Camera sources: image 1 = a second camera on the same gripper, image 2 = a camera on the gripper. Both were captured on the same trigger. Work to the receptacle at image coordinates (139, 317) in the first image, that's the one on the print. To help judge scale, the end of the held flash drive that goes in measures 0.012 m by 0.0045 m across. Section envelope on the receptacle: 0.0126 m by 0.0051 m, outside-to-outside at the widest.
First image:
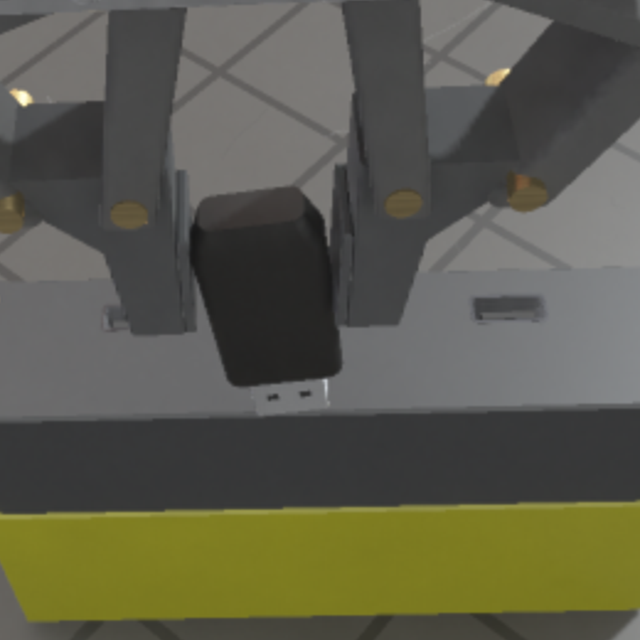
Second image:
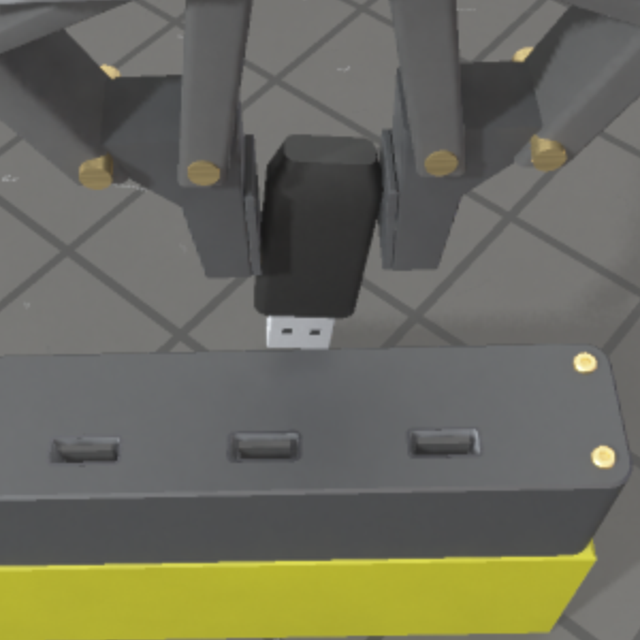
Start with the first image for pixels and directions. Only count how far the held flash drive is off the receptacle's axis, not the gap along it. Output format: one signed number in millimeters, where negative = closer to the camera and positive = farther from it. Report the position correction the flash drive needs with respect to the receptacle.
22.9
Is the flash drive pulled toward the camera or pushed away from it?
pulled
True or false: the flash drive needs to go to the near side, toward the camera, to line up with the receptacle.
False
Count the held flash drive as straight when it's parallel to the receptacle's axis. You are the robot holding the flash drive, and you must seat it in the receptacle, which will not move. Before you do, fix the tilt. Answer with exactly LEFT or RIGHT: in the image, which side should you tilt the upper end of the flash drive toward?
RIGHT
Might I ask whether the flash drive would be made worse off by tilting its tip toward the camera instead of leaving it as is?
No
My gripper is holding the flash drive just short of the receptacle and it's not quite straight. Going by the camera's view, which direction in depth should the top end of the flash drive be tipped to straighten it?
Away from the camera
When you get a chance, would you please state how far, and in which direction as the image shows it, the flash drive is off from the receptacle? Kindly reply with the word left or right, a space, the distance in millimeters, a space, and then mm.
right 25.4 mm
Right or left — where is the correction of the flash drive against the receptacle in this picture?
Left
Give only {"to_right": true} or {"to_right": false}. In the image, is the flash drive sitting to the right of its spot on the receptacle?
{"to_right": true}
